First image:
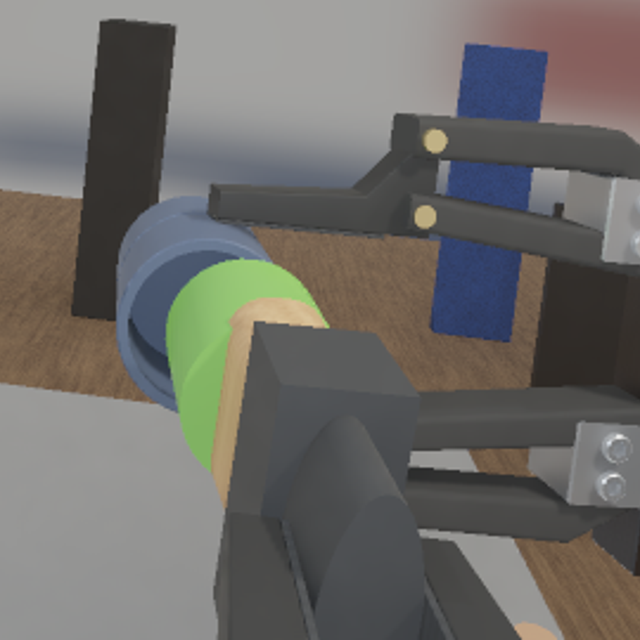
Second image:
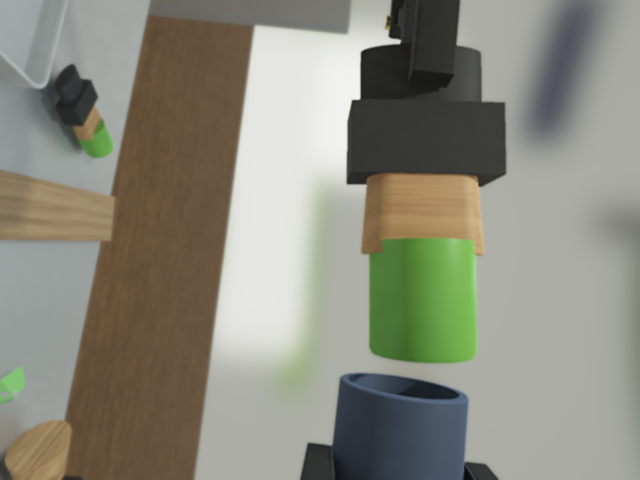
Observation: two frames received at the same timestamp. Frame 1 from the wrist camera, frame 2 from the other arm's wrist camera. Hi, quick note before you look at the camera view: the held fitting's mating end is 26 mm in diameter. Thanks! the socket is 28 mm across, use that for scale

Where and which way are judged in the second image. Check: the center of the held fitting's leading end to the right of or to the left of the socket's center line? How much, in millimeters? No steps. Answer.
Right, 4 mm
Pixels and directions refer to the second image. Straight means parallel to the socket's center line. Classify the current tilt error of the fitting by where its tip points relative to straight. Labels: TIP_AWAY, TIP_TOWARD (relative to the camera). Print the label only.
TIP_AWAY
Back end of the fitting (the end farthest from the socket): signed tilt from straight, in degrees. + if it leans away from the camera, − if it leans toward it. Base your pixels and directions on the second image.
-4°
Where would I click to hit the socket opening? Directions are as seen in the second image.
(402, 385)
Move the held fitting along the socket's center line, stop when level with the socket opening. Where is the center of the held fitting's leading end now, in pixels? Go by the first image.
(235, 315)
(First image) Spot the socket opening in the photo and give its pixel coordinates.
(206, 328)
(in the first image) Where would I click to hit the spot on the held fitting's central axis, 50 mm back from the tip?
(303, 492)
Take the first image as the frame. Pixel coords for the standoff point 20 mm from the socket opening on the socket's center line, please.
(216, 364)
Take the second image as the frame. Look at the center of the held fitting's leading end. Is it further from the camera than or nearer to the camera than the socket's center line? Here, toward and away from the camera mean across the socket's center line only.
Nearer
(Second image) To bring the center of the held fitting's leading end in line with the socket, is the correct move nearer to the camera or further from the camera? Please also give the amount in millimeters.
Further, 4 mm
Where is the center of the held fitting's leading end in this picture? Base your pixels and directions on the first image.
(241, 330)
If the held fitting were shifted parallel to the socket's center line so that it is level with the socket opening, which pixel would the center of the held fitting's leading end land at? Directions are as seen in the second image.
(418, 390)
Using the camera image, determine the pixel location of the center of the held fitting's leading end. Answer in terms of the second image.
(421, 353)
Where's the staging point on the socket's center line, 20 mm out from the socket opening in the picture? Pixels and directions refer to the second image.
(409, 306)
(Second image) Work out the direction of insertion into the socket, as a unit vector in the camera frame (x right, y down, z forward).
[-0.12, 0.98, -0.13]
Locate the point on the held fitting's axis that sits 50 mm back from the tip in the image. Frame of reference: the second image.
(420, 155)
